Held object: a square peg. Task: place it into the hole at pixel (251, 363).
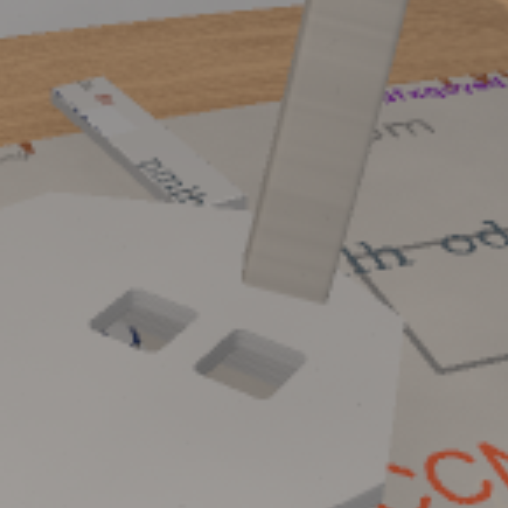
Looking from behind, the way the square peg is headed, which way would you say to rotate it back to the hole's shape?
Clockwise.

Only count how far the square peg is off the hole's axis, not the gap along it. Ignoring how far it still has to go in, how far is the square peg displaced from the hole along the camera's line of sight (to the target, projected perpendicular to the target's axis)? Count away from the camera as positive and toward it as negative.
-8.9 mm

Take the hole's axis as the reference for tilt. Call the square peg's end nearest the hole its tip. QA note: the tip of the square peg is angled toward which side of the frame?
Left

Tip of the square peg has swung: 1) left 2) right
1

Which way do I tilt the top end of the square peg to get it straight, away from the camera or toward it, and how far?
Toward the camera, 12 degrees

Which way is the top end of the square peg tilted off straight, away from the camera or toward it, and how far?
Away from the camera, 12 degrees

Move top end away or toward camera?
toward

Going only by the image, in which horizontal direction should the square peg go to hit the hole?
Leftward

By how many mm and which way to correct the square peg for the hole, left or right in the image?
6.1 mm left

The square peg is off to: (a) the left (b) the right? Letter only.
b
